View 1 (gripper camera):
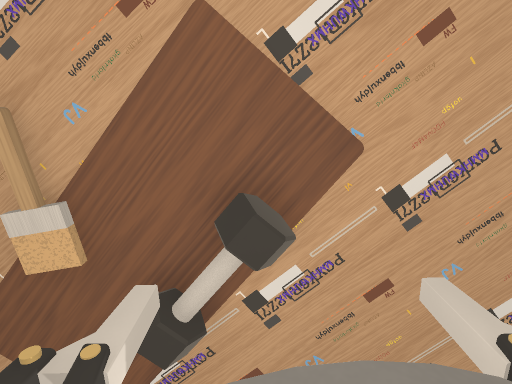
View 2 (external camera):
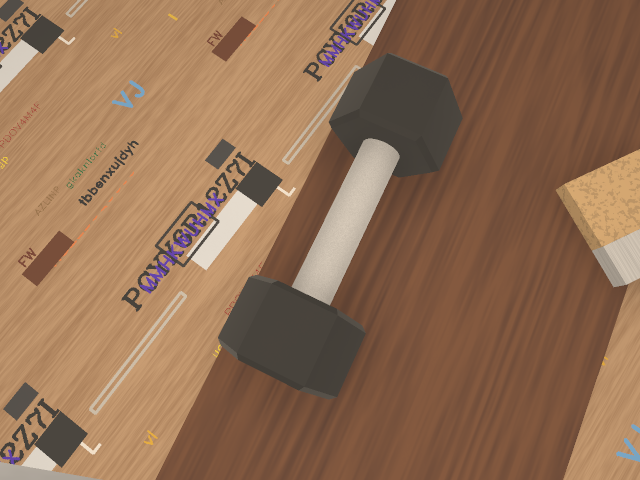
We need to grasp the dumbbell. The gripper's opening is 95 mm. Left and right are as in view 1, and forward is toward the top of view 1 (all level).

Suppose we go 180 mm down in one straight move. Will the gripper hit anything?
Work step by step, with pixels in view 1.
Path of the gripper's tip: (289, 292) to (269, 181)
Height above the table: 210 mm to 30 mm
Nothing is in the way.
Answer: No
